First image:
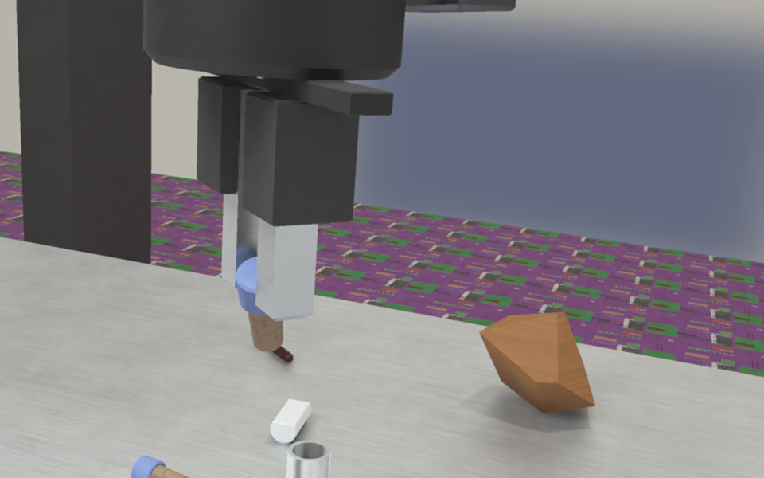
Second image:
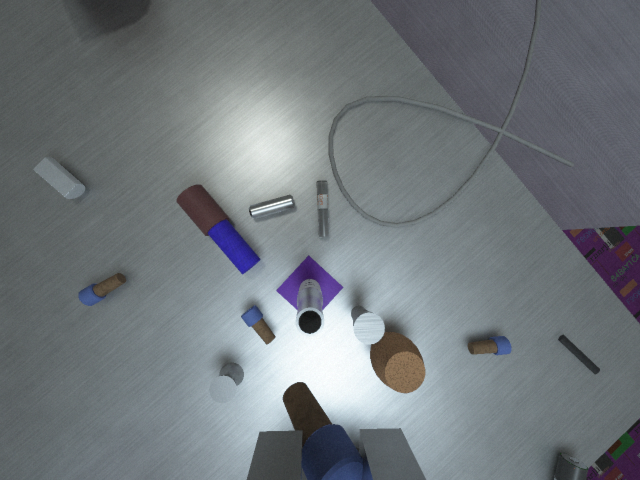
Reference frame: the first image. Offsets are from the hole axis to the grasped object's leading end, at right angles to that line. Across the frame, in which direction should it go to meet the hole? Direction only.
right
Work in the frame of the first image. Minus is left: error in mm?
-16.8 mm
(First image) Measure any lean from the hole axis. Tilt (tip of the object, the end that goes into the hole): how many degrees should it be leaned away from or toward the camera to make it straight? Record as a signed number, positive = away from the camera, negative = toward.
-30.8°
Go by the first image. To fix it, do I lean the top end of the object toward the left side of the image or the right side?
Right side
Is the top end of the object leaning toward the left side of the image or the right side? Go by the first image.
Left side
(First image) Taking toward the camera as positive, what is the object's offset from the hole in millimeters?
1.8 mm
